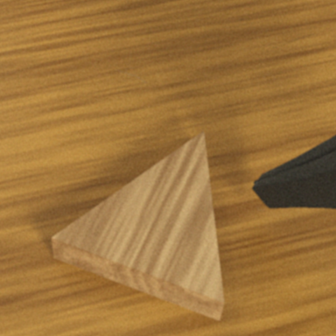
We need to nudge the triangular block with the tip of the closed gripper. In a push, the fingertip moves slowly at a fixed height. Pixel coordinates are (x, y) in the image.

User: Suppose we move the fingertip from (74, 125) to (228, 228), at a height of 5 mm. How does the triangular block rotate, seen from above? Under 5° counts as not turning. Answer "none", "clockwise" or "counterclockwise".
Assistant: clockwise
